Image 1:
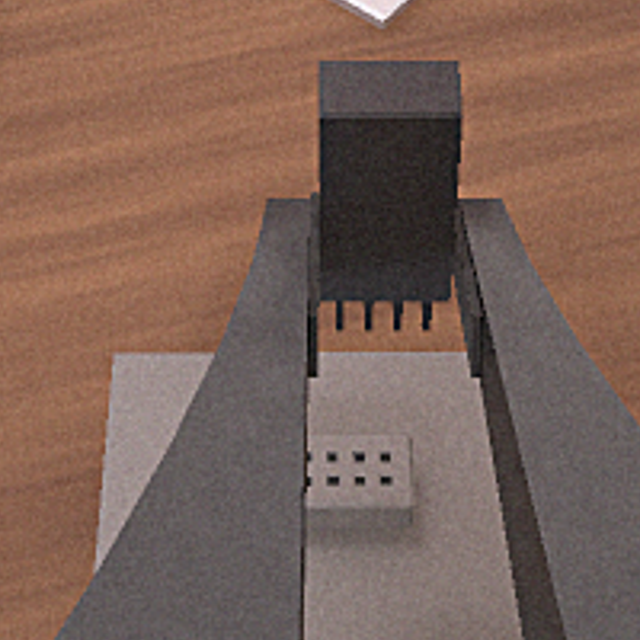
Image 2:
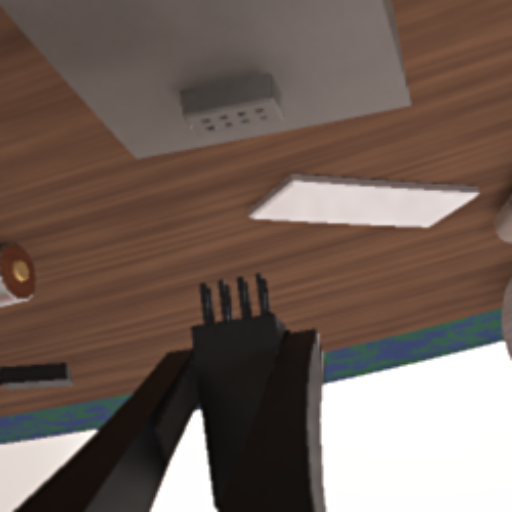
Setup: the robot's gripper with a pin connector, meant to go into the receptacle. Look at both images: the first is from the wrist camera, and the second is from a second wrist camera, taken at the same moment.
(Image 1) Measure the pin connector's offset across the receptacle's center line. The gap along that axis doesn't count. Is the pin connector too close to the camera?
No.
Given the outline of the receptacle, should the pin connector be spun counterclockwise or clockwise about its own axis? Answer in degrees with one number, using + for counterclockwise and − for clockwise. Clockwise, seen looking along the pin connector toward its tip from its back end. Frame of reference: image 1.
0
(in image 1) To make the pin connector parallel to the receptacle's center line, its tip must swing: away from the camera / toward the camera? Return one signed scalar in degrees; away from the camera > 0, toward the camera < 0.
0
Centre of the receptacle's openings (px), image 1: (346, 468)
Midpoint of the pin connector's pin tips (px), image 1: (382, 316)
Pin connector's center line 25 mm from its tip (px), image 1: (388, 128)
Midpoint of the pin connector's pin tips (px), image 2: (233, 281)
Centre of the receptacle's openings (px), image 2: (234, 120)
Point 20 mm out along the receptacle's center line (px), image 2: (250, 257)
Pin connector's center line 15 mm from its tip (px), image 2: (247, 392)
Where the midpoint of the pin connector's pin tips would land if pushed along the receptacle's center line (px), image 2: (215, 127)
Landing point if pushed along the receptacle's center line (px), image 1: (377, 456)
